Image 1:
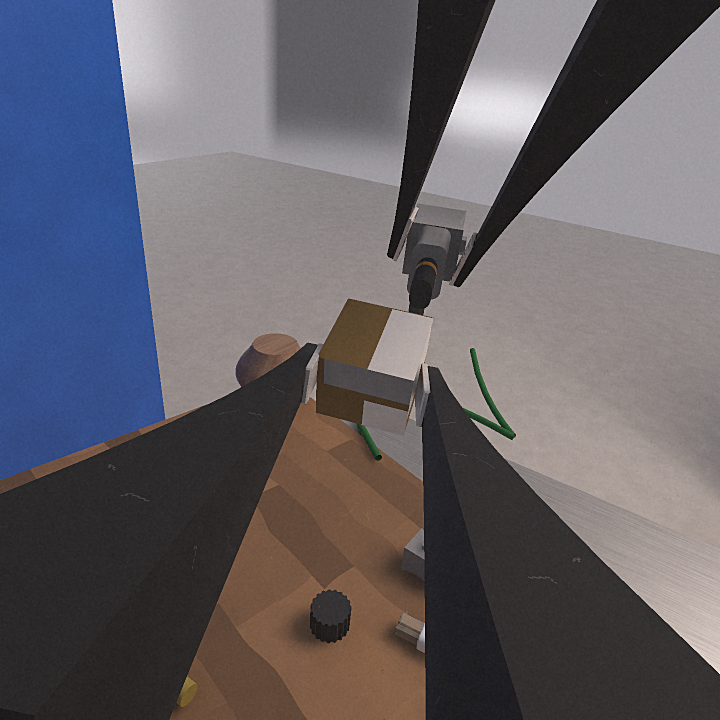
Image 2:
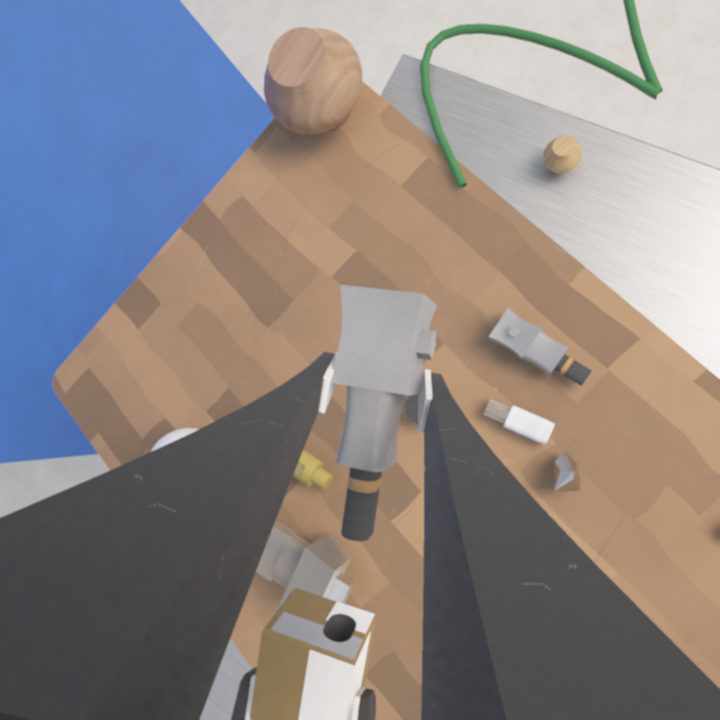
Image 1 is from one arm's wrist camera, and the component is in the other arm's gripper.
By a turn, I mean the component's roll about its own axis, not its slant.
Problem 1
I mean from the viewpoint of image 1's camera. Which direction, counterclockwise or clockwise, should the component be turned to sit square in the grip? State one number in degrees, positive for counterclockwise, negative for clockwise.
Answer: -14

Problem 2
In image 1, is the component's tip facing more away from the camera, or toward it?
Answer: Toward
